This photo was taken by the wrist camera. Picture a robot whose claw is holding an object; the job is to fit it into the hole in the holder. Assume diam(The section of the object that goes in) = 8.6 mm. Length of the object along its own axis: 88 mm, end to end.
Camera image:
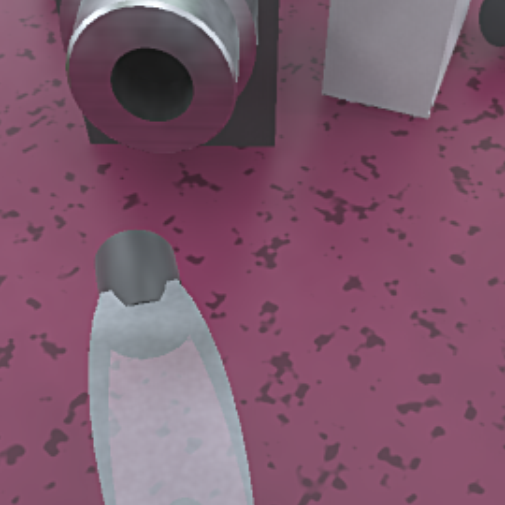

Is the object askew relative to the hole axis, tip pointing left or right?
left
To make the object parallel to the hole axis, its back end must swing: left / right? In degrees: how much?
13° left
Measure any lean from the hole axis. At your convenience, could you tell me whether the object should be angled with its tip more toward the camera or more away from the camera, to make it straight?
Toward
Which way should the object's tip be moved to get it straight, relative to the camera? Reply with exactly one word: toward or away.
toward
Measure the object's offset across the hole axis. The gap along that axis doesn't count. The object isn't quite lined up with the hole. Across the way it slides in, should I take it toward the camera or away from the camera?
toward
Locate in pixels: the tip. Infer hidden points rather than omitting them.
(134, 259)
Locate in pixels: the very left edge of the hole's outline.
(110, 76)
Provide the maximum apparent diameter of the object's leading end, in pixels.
76
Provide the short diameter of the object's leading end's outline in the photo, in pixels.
56
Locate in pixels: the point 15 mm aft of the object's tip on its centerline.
(155, 367)
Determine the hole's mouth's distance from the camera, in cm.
8.5 cm
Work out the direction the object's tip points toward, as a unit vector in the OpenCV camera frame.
[-0.24, -0.79, 0.57]
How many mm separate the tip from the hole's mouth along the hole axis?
18.2 mm
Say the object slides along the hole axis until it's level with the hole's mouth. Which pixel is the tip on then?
(151, 147)
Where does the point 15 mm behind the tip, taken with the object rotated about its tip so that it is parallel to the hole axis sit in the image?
(117, 376)
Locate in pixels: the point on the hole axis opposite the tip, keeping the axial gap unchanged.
(134, 201)
